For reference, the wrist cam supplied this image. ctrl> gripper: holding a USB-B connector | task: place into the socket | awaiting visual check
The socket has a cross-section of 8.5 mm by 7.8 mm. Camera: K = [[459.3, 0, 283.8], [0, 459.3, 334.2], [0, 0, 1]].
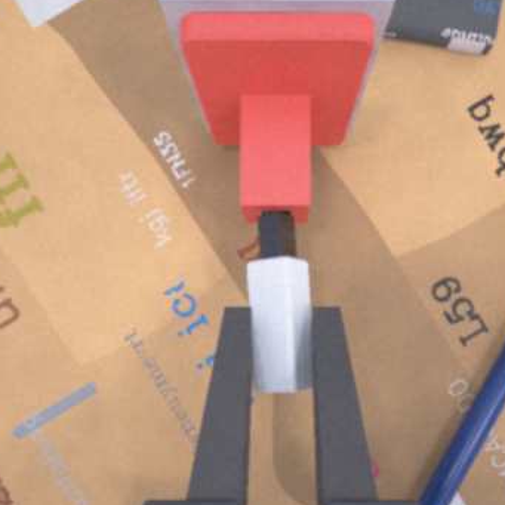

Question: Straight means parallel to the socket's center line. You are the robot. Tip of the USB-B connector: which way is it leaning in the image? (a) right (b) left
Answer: b
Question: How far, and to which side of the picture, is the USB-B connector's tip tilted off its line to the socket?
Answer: 3.6° to the left
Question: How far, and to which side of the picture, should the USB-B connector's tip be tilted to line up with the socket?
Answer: 3.6° to the right
